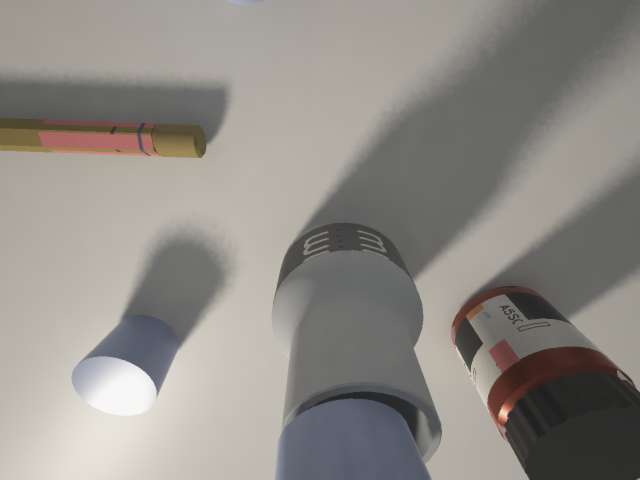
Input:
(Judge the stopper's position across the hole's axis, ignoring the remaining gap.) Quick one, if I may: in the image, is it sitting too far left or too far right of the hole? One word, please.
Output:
left
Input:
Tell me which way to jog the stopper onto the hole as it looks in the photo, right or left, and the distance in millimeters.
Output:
Right, 4 millimeters
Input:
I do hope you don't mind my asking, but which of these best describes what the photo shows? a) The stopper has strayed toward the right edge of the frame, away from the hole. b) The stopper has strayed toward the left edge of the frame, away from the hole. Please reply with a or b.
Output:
b
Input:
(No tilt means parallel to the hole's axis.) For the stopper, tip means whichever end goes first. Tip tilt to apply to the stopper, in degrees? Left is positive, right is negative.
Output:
-5.6°
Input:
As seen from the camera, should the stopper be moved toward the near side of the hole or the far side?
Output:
far
